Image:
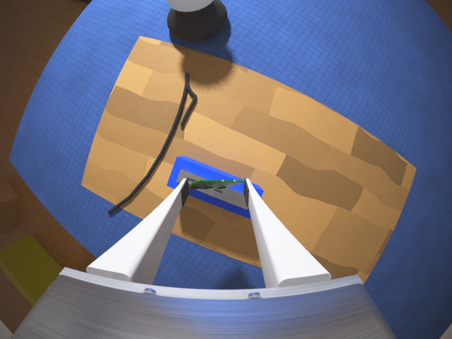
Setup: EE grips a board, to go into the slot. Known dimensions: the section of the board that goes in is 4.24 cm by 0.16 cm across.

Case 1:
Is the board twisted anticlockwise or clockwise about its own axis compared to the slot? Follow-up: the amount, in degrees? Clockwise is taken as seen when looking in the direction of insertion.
anticlockwise, 22°
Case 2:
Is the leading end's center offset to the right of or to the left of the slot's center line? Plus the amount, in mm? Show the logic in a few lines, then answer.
Leading end at (202, 188), slot at (204, 185)
Gap along the axis ≈ 24.0 mm
Pushed straight in, it lands at (205, 184)
Its miss has a component of 0.4 px to the right
Scale that way ≈ 0.87 px/mm
Offset = 0.4 / 0.87 = 0.5 mm
Answer: right, 0.5 mm
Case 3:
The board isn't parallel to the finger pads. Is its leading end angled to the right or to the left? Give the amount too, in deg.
left, 24°
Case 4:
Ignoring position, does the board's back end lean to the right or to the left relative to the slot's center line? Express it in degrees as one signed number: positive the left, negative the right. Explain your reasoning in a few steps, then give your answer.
Leading end at (202, 188)
50 mm back along its center line: (221, 181)
If it were straight, that would be at (194, 199)
The difference has a component of 26.4 px to the right
At about 1.25 px/mm, that's 26.4 / 1.25 = 21.1 mm
Its back end leans asin(21.1 / 50) = 25° that way, so its leading end points to the left
Answer: -25
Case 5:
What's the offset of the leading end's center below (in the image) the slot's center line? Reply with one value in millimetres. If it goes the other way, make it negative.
-0.4
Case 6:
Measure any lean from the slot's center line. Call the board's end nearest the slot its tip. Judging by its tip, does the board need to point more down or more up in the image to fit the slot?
up
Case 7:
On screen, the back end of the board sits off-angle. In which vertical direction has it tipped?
Up
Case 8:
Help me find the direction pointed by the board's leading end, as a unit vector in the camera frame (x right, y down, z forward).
[-0.40, 0.19, 0.90]
